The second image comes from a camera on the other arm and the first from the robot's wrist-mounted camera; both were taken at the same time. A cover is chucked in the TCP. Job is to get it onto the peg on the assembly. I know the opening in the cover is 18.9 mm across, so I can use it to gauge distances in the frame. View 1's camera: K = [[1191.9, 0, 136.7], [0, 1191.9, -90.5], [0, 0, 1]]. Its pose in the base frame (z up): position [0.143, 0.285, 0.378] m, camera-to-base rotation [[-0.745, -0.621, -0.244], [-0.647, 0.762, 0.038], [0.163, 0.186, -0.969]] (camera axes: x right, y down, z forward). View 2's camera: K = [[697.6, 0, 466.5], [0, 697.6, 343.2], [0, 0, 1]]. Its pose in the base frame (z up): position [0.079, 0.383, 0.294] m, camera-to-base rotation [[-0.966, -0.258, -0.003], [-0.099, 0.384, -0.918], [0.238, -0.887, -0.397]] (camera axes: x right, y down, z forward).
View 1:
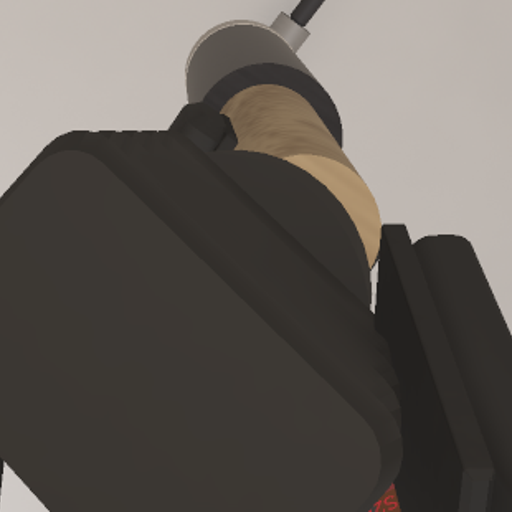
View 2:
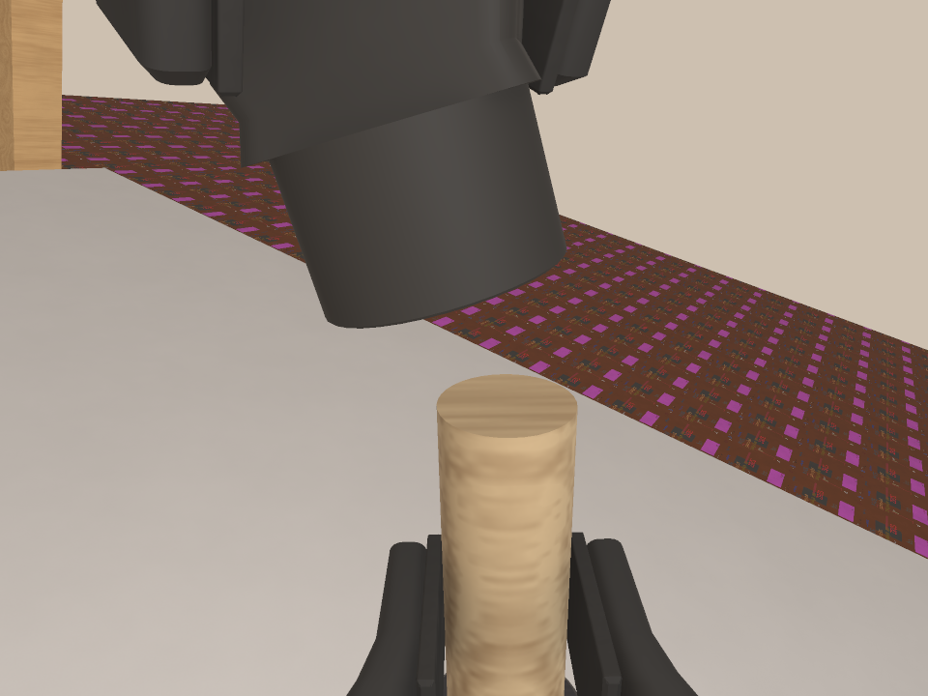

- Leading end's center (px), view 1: (238, 283)
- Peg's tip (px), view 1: (305, 229)
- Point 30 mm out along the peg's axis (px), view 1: (344, 321)
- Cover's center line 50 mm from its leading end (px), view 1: (138, 385)
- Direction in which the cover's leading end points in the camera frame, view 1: [0.20, 0.18, 0.96]
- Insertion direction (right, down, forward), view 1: [0.02, -0.01, 1.00]
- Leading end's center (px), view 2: (445, 280)
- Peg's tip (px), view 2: (506, 403)
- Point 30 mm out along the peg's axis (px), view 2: (507, 154)
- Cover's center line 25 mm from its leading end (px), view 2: (373, 37)
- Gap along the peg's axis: 17.6 mm
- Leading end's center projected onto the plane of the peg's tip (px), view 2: (449, 425)
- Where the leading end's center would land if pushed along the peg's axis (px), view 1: (229, 234)
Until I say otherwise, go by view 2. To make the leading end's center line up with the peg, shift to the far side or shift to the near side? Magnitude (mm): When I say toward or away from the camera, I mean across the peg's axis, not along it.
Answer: Far side, 5.7 mm
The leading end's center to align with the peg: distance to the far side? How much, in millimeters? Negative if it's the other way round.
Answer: 5.7
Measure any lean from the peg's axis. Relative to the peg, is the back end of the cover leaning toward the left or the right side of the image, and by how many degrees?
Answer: Toward the left side, 15 degrees
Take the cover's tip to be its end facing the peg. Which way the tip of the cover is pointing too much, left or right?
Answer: It points too much to the right.
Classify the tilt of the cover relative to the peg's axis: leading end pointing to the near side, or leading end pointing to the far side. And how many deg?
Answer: Near side, 3°
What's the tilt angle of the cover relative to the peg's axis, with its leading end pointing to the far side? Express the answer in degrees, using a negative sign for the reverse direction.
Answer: -3
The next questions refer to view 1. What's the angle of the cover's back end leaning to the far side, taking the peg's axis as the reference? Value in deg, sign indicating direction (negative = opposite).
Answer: -13
